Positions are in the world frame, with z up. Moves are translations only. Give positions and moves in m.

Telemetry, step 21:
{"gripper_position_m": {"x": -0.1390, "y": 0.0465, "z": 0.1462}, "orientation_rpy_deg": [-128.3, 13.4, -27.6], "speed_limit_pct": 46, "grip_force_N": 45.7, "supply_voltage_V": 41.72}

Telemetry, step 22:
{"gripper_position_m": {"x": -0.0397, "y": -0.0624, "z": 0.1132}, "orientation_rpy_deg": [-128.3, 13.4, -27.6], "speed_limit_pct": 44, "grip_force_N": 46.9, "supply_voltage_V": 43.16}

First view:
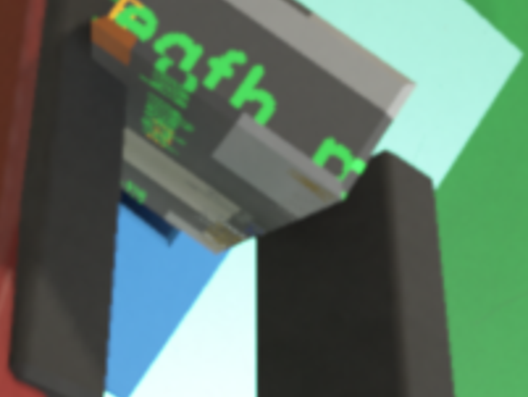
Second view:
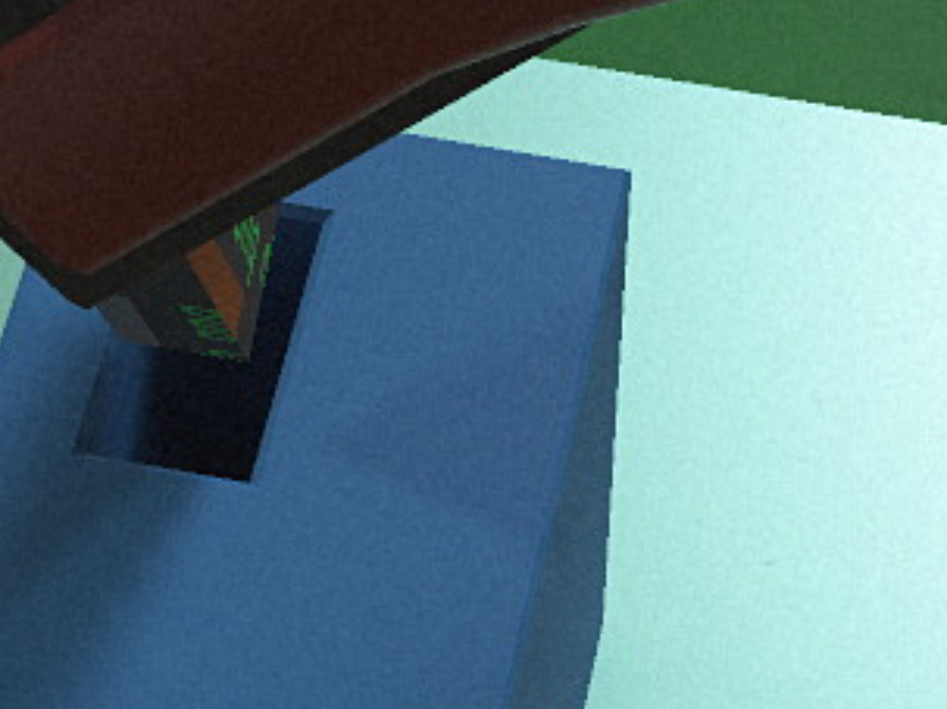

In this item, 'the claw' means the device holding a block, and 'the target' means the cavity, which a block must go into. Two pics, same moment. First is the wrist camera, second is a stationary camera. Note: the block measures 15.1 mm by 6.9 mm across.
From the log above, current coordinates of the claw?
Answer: {"x": -0.0397, "y": -0.0624, "z": 0.1132}
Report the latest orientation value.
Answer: [-128.3, 13.4, -27.6]
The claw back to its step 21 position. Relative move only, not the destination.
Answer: {"x": -0.0993, "y": 0.1089, "z": 0.0330}
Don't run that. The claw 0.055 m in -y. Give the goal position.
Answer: {"x": -0.0397, "y": -0.1174, "z": 0.1132}
